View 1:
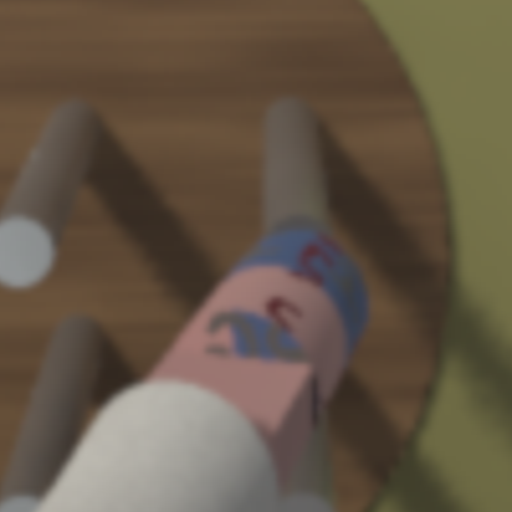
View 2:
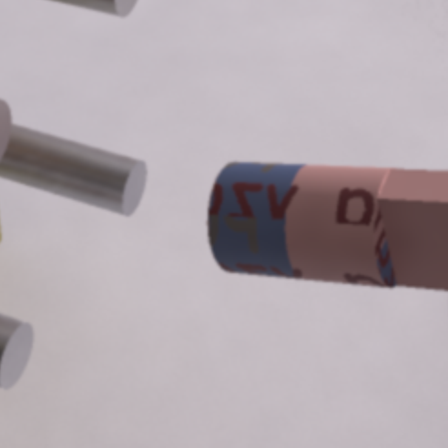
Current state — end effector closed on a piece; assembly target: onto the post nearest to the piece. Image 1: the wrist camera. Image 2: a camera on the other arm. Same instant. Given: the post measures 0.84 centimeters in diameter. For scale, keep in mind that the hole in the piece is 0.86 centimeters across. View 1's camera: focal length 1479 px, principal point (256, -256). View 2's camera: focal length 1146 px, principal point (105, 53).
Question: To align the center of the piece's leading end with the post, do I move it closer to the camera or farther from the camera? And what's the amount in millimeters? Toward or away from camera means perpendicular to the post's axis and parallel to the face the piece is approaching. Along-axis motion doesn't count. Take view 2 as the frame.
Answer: 0.1 mm farther
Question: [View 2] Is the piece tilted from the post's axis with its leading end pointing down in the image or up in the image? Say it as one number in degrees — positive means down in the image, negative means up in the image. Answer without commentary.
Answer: 11
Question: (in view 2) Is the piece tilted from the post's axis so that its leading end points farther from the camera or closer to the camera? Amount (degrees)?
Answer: 12° farther
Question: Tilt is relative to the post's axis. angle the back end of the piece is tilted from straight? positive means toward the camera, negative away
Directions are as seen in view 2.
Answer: +12°
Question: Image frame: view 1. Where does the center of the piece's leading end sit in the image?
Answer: (302, 297)
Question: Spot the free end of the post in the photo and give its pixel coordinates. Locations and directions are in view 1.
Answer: (299, 249)
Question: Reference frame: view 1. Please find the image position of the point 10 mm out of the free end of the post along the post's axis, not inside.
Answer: (301, 280)
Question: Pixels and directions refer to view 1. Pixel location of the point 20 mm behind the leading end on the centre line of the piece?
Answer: (250, 375)
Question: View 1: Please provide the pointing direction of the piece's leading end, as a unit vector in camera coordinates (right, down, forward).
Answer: [0.28, -0.03, 0.96]
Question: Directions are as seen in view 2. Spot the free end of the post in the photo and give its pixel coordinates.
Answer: (135, 188)
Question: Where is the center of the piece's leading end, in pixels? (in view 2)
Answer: (231, 216)
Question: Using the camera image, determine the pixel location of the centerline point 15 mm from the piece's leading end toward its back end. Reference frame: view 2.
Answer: (334, 223)
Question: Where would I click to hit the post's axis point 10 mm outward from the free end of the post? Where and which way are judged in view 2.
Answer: (199, 207)
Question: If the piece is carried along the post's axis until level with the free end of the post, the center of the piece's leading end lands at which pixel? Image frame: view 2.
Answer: (134, 188)
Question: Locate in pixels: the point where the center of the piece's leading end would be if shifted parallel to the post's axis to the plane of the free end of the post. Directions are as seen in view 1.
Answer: (298, 249)
